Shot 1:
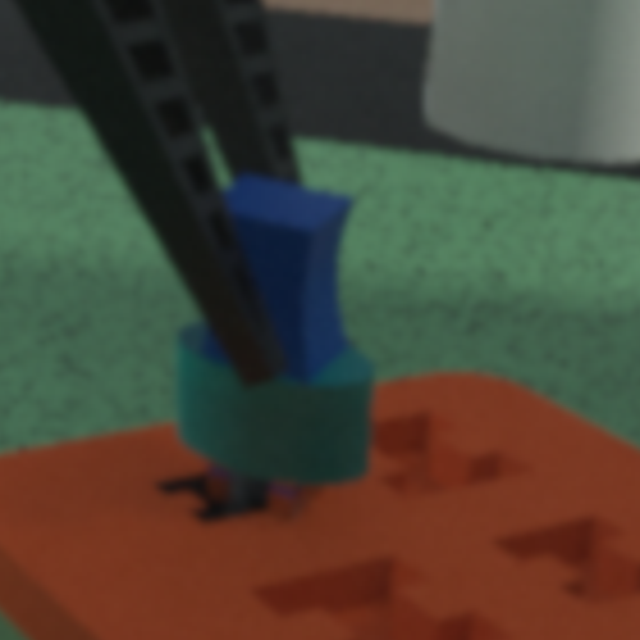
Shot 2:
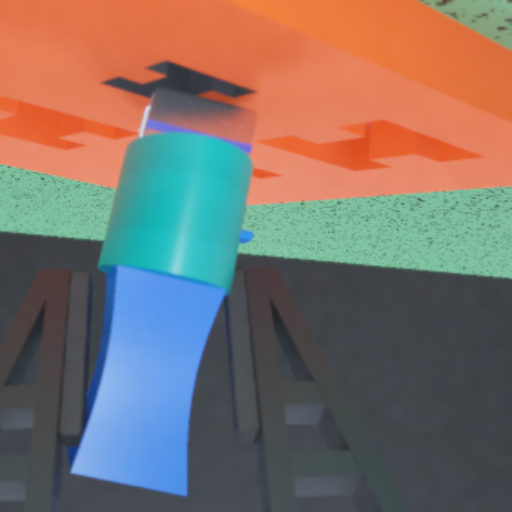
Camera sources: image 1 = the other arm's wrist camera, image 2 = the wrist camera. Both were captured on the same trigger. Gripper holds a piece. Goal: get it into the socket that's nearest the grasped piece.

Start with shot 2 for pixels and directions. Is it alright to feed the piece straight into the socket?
Not yet. Swing the piece's tail end 6.2° right, pivoting on its tip. Roll it 28.7° clockwise, as seen from its tail end. Shift the piece 3 mm left and 7 mm closer to the camera. Then slide it straight in.

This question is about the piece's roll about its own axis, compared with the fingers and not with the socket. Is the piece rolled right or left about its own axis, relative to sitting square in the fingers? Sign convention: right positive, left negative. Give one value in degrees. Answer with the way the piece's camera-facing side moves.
8.3

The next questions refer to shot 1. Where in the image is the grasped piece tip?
[270, 491]

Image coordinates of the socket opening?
[218, 494]

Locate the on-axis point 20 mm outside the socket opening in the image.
[230, 362]

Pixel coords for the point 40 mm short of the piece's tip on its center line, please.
[277, 229]

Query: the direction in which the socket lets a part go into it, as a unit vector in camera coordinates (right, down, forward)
[-0.05, 0.95, 0.32]

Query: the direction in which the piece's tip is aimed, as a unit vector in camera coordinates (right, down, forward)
[0.02, 0.92, 0.40]

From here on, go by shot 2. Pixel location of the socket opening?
[177, 87]

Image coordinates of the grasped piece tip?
[197, 111]

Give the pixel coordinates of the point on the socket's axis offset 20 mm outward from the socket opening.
[160, 253]

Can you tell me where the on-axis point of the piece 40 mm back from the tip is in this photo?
[129, 432]

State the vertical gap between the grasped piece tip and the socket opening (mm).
1 mm

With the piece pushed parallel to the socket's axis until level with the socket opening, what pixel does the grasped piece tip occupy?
[198, 104]

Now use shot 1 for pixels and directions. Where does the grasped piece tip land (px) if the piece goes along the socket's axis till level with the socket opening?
[269, 497]

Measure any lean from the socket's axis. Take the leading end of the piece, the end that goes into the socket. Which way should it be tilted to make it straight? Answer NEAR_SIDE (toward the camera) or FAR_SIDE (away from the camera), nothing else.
NEAR_SIDE
